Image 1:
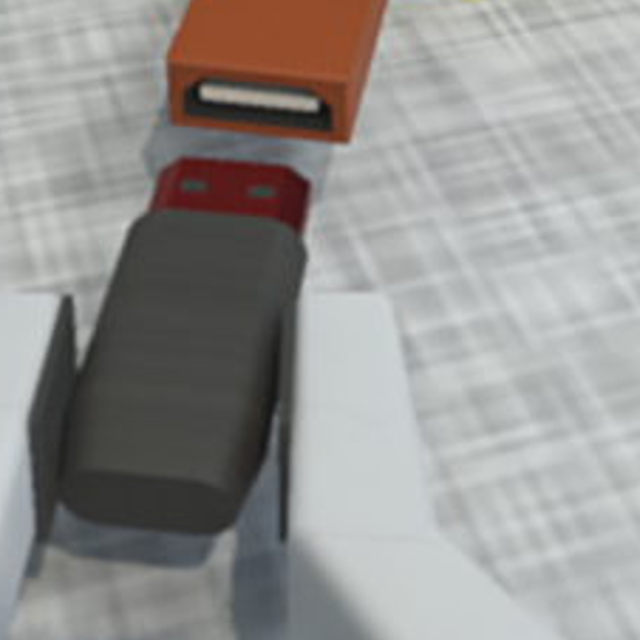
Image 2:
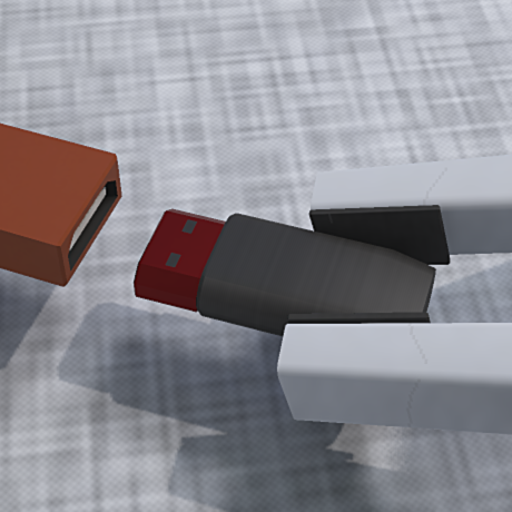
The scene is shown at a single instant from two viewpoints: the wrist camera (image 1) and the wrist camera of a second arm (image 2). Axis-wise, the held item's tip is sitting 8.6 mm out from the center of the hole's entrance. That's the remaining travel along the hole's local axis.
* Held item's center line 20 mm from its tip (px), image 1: (193, 333)
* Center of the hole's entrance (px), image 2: (92, 220)
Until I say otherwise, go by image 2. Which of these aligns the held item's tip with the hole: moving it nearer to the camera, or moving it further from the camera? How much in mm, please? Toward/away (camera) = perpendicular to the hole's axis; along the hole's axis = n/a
1.5 mm nearer
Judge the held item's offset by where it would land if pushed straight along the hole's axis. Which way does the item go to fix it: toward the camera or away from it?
Toward the camera, 1.5 mm.
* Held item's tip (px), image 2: (152, 246)
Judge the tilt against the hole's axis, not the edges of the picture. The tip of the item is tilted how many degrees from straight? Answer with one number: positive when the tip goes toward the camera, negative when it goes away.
+2°
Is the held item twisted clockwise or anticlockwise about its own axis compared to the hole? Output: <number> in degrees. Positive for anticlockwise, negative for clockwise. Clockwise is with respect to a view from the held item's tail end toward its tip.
0
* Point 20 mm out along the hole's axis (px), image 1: (207, 244)
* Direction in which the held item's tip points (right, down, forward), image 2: [-0.95, -0.22, 0.20]
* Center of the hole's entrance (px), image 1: (256, 103)
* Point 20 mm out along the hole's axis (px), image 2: (231, 258)
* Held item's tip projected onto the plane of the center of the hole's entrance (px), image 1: (256, 120)
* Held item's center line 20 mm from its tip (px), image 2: (295, 281)
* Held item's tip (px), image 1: (236, 177)
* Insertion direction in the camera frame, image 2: [-0.94, -0.25, 0.24]
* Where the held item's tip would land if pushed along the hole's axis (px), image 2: (94, 230)
